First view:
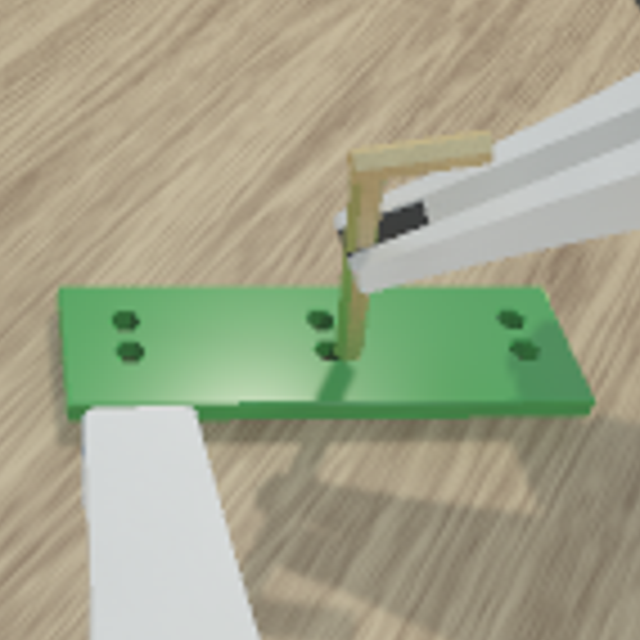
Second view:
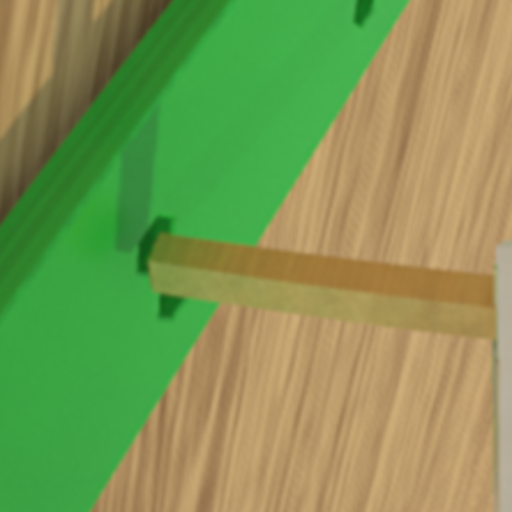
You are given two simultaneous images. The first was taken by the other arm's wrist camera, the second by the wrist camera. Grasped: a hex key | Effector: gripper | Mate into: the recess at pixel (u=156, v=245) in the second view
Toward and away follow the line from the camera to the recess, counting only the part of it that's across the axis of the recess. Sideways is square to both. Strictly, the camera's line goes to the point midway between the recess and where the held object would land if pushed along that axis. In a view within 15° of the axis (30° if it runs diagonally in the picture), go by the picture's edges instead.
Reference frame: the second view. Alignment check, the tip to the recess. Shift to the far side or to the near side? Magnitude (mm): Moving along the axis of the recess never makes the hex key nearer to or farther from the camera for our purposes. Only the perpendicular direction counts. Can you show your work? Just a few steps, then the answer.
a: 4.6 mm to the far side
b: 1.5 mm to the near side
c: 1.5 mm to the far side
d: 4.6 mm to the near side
The second view: tip at [160, 262], recess at [156, 245]
The first view: tip at [348, 351], recess at [329, 350]
Let g be the gap along the axis, d the offset away from the second view's camera, and s the offset downward in the second view
s ≈ 1.4 mm
In the second view it looks 1.1 mm out along the axis: 0.9 g + 0.44 d = 1.1
In the first view it looks 4.4 mm across the axis (right is positive): -0.75 d + 0.66 s = 4.4
Solving: g = 3.5 mm, d = -4.6 mm
So: a
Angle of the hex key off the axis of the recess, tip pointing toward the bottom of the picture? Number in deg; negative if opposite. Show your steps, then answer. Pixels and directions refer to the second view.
Tip at [160, 262]
30 mm back along its center line: [446, 301]
If it were straight, that would be at [429, 374]
The difference has a component of 73.3 px toward the top of the picture
At about 10.54 px/mm, that's 73.3 / 10.54 = 7.0 mm
Its rear end leans asin(7.0 / 30) = 13° that way, so its tip points toward the bottom of the picture
So: 13
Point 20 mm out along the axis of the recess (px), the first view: [349, 292]
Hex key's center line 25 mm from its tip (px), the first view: [355, 288]
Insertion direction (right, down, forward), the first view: [-0.05, 0.68, 0.73]
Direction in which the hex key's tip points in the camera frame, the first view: [0.15, 0.58, 0.80]
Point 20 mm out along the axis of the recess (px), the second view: [321, 315]
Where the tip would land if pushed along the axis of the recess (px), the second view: [133, 250]
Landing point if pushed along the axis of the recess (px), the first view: [345, 361]
